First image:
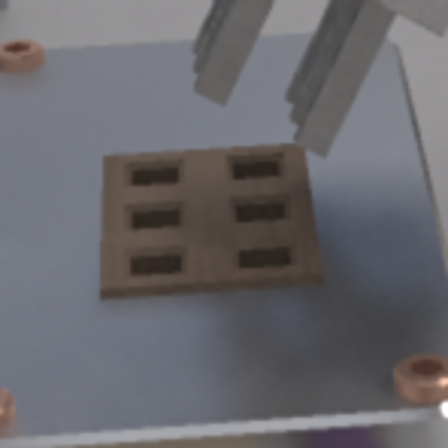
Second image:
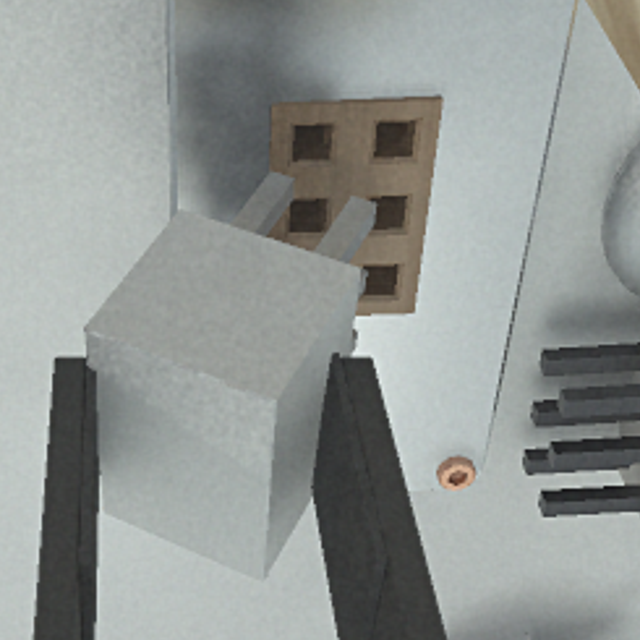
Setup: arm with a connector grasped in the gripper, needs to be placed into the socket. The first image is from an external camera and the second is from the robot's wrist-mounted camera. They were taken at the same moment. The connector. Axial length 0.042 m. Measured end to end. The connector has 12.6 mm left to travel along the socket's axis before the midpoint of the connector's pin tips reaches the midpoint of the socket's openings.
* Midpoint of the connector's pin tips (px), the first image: (255, 101)
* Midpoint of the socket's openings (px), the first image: (207, 211)
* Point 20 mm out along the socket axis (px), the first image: (192, 40)
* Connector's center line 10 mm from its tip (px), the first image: (295, 18)
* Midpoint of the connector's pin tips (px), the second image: (315, 263)
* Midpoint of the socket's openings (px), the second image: (347, 216)
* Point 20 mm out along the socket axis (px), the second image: (368, 287)
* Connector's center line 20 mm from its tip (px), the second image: (254, 352)
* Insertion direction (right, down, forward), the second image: [0.00, -0.65, 0.76]
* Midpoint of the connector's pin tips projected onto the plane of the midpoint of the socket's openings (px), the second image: (305, 220)
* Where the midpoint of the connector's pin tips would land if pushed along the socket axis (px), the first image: (263, 206)
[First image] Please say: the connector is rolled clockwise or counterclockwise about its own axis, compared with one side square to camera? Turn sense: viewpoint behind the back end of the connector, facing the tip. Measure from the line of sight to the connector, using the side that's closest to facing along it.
Counterclockwise
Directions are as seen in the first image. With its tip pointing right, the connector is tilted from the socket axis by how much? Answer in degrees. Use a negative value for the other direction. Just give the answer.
-30
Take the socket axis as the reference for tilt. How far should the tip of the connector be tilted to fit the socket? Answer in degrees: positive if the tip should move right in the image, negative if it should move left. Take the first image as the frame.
+30°
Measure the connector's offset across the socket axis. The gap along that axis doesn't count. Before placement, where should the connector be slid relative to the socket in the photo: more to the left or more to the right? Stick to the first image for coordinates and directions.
It should be slid more to the left.
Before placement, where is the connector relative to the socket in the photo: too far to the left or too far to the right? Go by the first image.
It's too far to the right.
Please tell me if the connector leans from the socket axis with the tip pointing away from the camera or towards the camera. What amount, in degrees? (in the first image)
11° towards
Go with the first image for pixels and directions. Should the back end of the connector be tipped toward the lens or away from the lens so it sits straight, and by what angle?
Toward the lens, 11°
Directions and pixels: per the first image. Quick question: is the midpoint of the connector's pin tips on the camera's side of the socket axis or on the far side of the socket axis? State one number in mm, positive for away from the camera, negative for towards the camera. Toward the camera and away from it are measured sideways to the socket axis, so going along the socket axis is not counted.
0.3
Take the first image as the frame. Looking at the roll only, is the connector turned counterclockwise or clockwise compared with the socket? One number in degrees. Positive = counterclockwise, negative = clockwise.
-3
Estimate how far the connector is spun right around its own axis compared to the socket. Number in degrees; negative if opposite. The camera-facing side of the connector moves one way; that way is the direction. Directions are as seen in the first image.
-3
